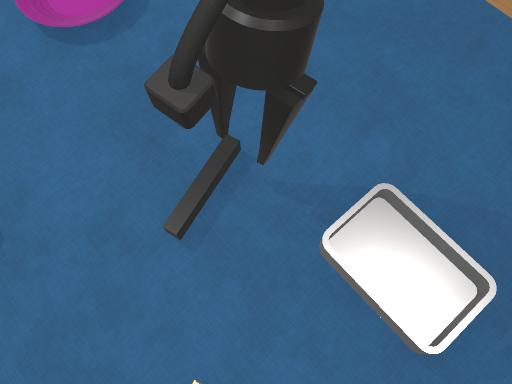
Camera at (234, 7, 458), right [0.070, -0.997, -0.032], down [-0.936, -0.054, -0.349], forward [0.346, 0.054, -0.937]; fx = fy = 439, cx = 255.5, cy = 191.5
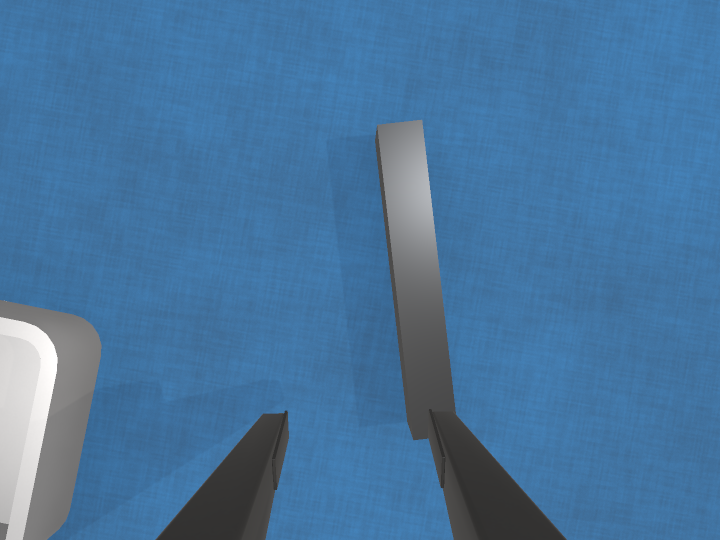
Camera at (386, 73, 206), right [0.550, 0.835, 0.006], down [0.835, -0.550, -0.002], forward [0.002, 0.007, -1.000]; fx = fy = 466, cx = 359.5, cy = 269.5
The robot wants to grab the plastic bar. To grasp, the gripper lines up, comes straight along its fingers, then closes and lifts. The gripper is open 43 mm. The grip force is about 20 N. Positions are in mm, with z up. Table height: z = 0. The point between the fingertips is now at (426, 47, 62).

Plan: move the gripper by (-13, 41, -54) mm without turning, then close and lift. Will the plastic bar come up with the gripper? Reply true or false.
true

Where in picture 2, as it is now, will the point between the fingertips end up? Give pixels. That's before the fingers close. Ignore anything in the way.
(421, 303)

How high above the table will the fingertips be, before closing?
8 mm
